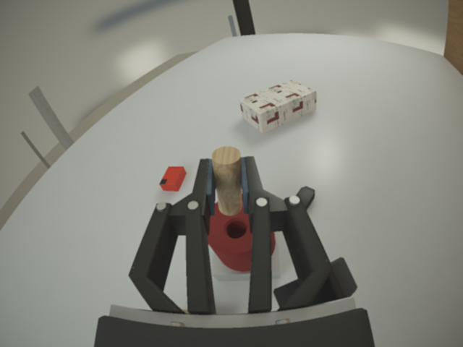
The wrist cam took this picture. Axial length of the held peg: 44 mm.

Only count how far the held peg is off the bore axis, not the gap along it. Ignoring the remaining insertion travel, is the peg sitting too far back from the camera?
Yes.
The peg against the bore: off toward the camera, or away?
away
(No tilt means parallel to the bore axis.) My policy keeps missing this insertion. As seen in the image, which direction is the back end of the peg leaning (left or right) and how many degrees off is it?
Right, 10.3 degrees
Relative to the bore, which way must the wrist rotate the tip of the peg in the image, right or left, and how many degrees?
Right, 10.3 degrees
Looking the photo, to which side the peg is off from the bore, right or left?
Right
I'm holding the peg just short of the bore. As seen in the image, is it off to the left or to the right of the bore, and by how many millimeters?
To the right, 2.3 mm
